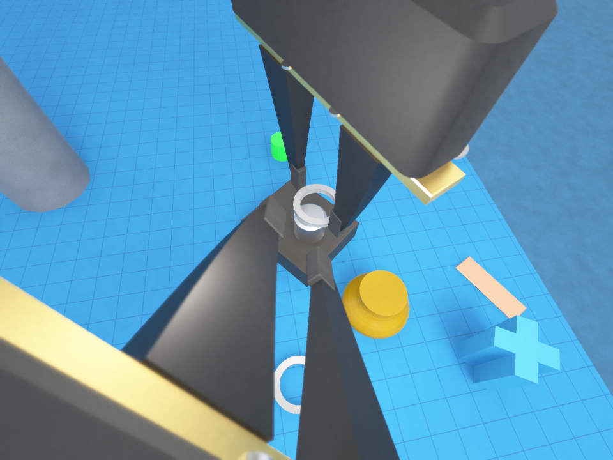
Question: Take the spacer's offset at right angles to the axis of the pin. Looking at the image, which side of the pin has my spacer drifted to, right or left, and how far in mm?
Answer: Right, 4 mm
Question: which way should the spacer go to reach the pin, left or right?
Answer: left
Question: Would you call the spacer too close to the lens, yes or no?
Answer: No
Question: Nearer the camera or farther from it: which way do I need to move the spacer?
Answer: Nearer the camera.
